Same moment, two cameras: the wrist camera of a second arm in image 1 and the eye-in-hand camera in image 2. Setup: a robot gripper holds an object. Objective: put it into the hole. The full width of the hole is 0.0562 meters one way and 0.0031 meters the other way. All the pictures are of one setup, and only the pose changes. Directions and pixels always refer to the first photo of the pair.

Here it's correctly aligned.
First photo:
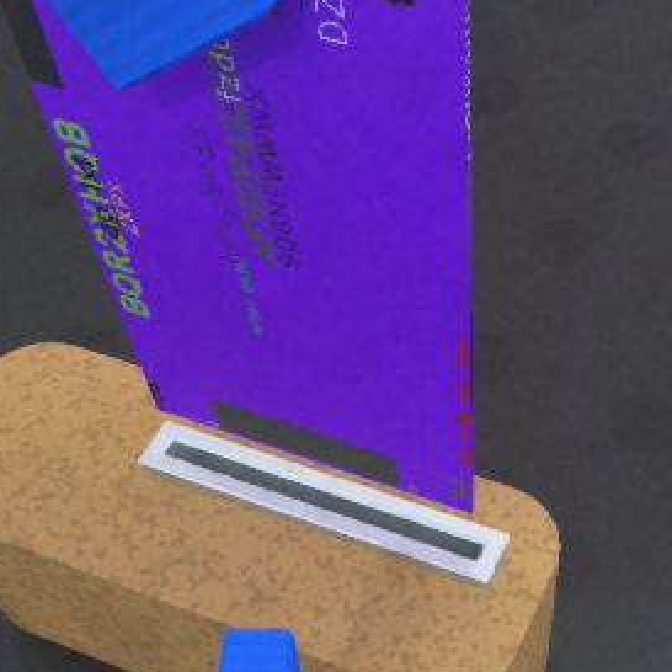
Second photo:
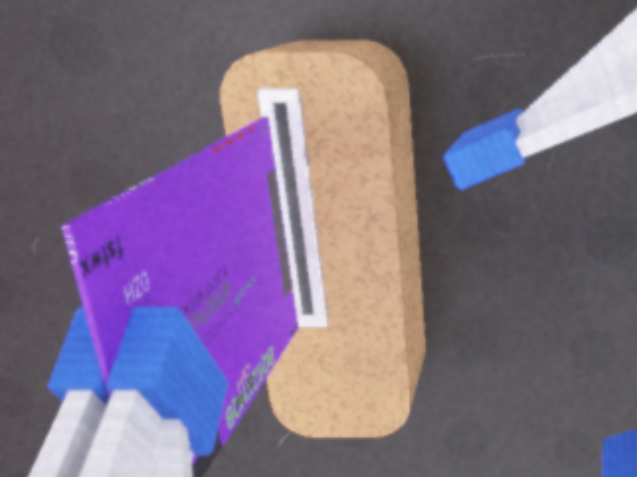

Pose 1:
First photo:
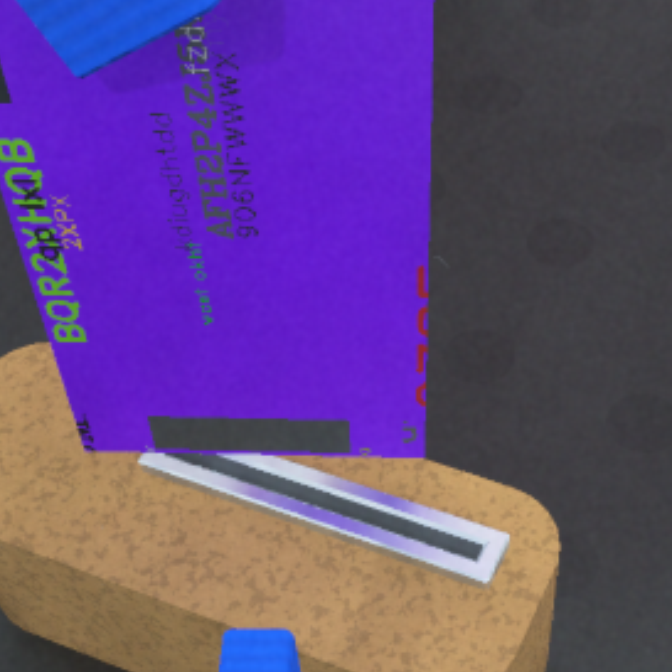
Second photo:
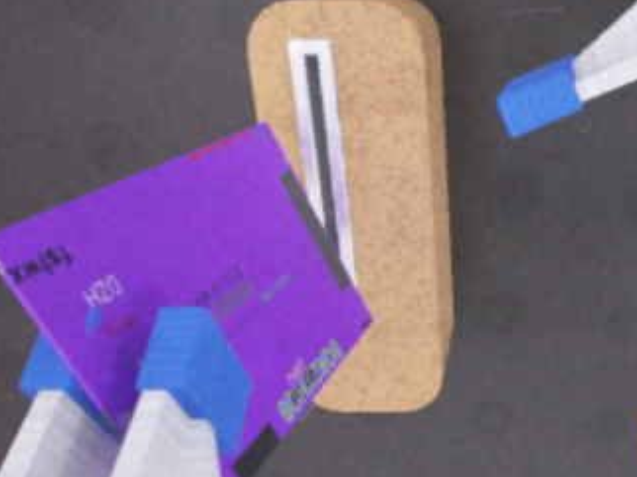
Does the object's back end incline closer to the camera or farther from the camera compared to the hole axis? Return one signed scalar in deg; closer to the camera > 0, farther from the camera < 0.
-6
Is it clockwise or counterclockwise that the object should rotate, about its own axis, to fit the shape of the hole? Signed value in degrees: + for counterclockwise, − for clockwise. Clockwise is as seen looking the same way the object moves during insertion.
-23
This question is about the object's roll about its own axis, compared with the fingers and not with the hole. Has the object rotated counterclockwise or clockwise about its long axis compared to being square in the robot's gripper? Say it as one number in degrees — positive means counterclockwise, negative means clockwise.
+23
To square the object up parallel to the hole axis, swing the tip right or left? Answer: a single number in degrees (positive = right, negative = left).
+5
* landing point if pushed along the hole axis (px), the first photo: (260, 472)
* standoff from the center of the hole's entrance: 5 mm

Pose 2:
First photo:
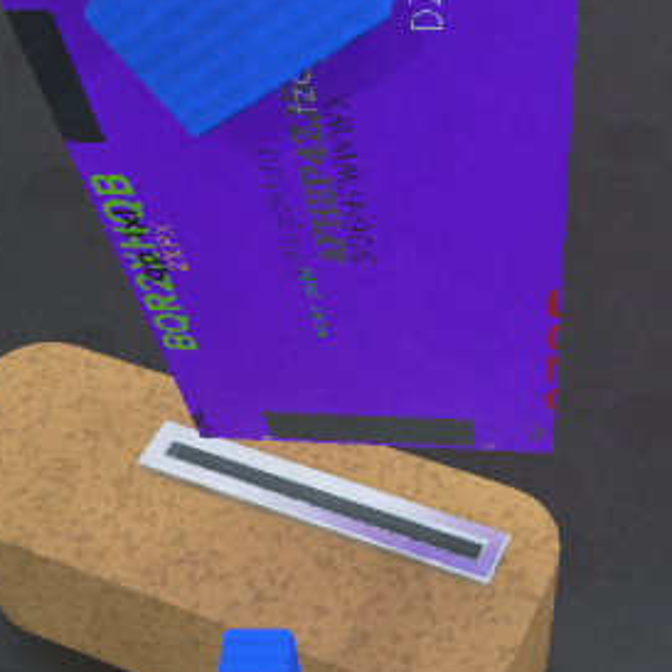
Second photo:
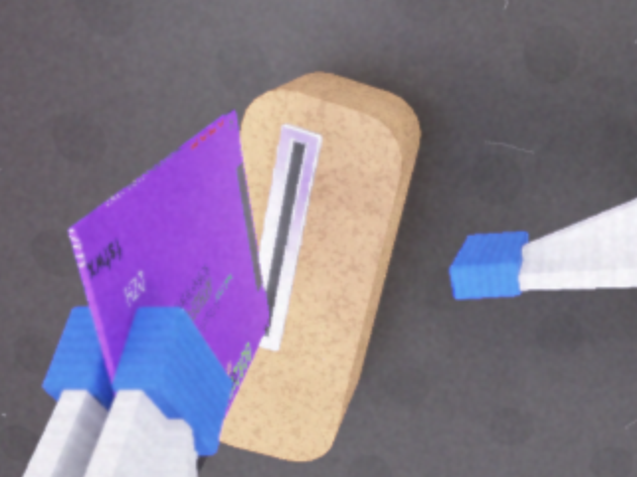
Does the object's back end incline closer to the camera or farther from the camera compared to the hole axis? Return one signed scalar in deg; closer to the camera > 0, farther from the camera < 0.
+5
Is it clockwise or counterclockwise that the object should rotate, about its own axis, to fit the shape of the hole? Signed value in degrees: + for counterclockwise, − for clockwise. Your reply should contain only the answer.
-18
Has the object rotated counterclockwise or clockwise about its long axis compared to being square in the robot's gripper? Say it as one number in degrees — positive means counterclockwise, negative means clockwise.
0
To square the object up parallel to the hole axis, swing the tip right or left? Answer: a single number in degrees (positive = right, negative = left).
-3
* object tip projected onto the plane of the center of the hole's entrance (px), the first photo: (380, 489)
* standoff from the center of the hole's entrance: 12 mm

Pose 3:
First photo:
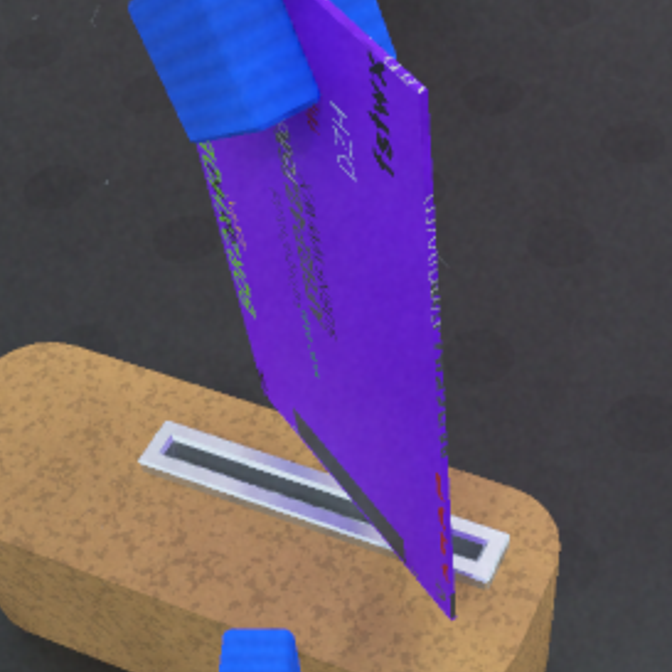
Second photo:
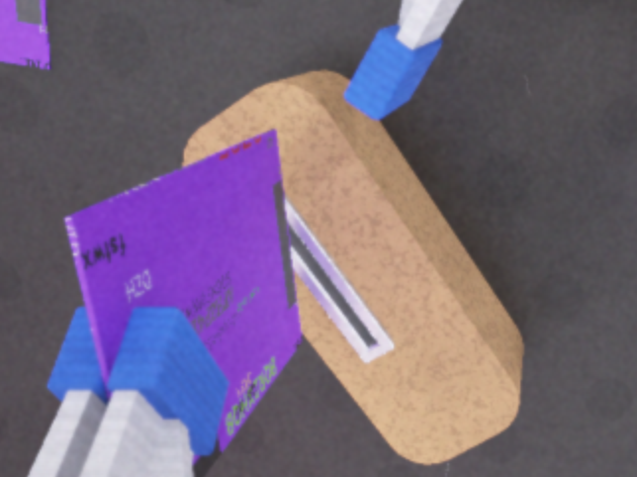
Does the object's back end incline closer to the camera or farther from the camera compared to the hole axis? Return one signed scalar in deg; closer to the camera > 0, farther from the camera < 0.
+1
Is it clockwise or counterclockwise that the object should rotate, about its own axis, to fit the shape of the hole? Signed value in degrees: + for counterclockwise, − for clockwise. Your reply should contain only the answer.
+32
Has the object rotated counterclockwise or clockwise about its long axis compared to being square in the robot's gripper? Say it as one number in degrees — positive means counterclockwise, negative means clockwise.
0
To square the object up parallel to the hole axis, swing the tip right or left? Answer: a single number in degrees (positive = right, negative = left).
-1
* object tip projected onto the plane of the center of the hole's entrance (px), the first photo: (356, 509)
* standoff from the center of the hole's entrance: 3 mm

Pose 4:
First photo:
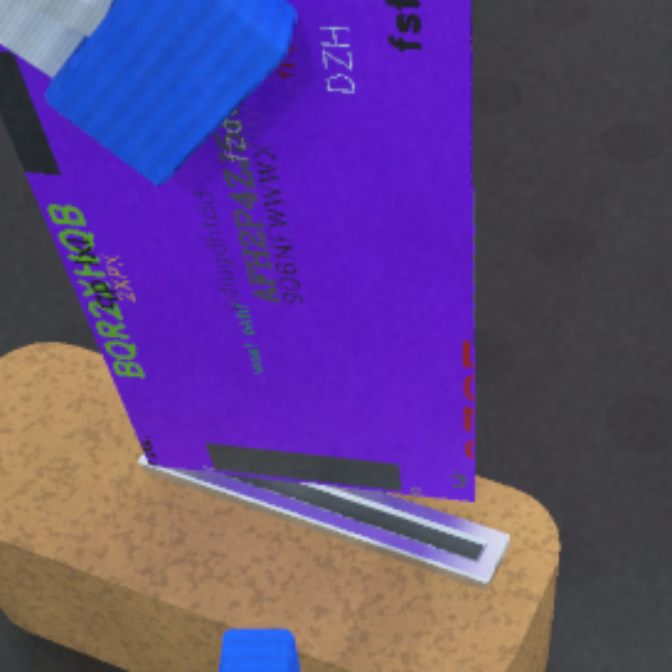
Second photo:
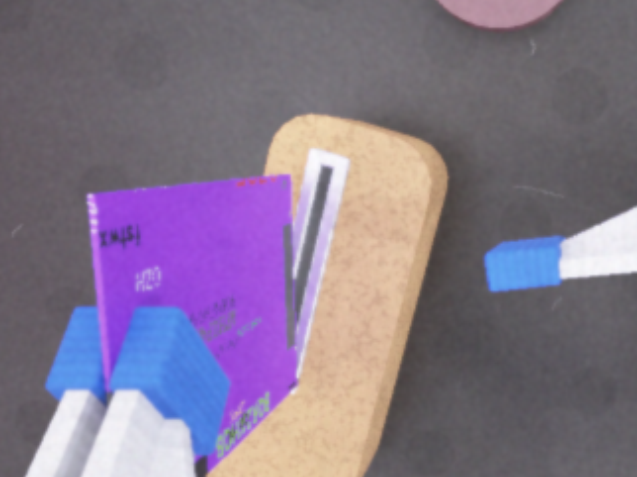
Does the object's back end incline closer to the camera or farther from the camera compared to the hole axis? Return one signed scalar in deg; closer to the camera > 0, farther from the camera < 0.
0
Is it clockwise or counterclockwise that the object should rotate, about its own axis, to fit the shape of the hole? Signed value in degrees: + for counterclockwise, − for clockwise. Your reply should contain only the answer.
-14
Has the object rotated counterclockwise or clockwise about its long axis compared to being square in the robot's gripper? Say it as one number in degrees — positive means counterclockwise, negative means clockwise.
-3
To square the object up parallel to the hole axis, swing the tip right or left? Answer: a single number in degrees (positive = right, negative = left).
0
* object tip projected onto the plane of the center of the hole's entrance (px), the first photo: (310, 484)
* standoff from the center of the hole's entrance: 1 mm

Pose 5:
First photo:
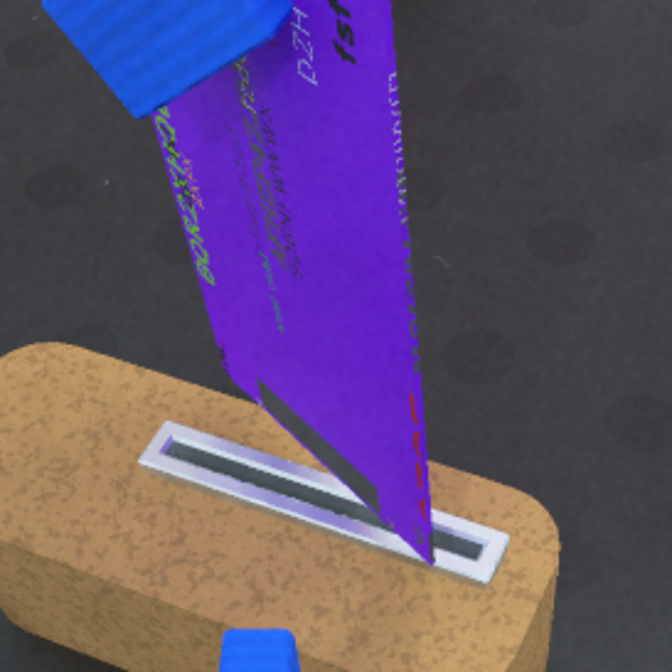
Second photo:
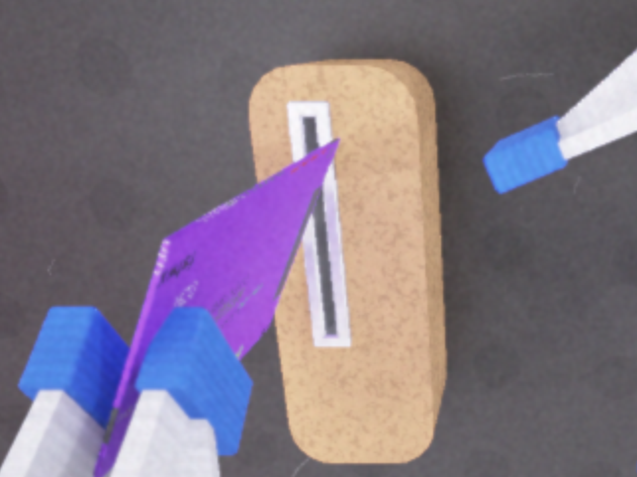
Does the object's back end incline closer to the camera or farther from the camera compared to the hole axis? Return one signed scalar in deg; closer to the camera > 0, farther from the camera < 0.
-3
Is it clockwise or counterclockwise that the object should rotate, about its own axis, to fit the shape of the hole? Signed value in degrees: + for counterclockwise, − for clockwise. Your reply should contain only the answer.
+26
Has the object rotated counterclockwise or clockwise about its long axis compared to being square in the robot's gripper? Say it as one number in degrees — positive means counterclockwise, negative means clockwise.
-26
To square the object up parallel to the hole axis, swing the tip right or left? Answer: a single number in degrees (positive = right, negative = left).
0
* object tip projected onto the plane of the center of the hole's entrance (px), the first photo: (327, 477)
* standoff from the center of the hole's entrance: 4 mm
